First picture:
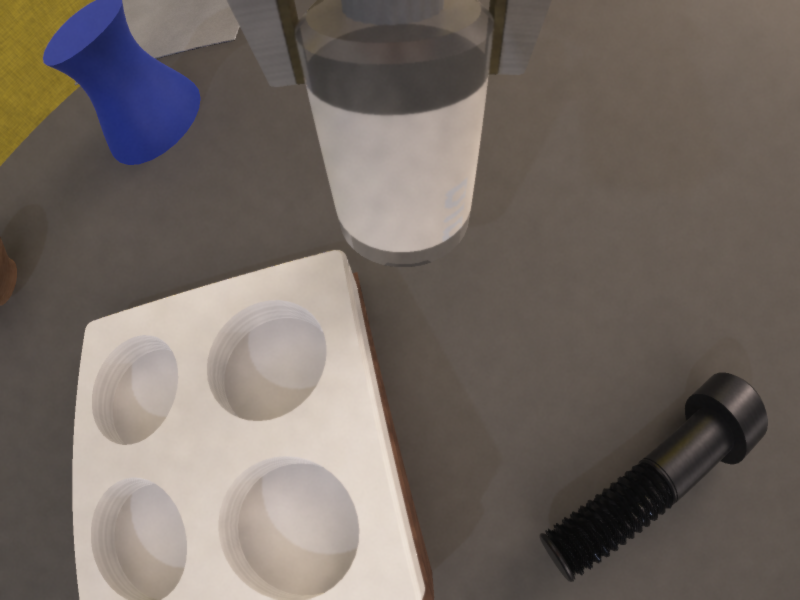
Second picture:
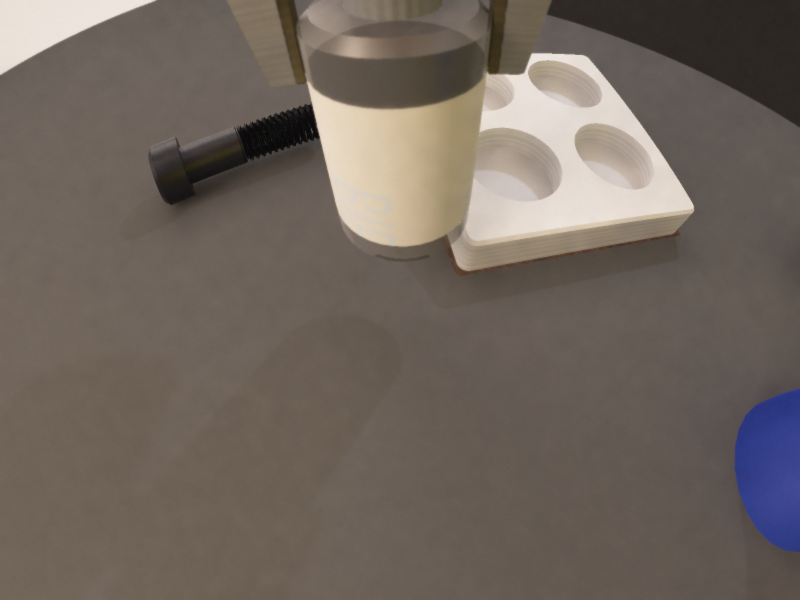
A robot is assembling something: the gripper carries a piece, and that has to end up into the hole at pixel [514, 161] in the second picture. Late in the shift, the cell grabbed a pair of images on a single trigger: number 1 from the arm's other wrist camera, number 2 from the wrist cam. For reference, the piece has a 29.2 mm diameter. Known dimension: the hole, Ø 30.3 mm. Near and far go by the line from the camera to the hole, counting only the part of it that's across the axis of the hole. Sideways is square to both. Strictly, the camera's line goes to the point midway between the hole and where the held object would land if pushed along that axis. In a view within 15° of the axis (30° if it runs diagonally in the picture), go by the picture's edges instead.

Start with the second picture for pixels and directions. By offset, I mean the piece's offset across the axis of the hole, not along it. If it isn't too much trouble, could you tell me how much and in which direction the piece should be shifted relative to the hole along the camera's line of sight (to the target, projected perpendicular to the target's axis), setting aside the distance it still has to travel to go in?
37 mm away from the camera
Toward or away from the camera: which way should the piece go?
Away from the camera
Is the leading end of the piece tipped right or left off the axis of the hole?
Right
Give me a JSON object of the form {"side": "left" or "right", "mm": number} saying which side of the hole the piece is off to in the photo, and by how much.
{"side": "left", "mm": 25}
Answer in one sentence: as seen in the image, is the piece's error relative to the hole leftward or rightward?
Its error is leftward.
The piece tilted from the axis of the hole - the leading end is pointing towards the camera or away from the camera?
Towards
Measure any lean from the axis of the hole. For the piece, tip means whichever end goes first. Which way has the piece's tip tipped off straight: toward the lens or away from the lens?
Toward the lens, by 1.7°.
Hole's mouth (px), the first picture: (263, 357)
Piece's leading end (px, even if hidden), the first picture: (404, 217)
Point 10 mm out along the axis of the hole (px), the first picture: (245, 338)
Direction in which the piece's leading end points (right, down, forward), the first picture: [0.04, 0.46, 0.89]
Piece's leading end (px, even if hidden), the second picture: (404, 213)
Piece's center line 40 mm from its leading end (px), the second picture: (396, 60)
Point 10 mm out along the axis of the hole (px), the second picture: (522, 138)
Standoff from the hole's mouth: 11 mm
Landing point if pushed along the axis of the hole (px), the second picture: (402, 238)
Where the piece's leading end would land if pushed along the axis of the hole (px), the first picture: (408, 246)
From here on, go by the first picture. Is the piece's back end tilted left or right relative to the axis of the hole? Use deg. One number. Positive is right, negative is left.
2.4
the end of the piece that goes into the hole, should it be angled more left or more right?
right
